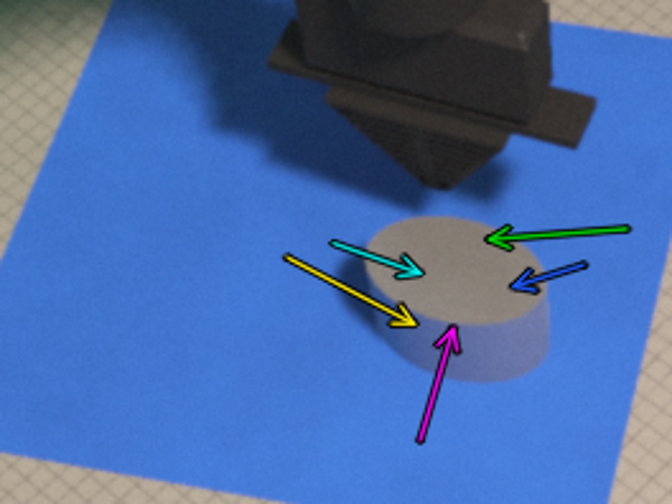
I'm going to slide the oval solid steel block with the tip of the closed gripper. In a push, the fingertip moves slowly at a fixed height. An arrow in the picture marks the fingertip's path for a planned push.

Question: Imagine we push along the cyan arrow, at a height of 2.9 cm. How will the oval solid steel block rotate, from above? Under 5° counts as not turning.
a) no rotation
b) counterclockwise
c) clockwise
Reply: a
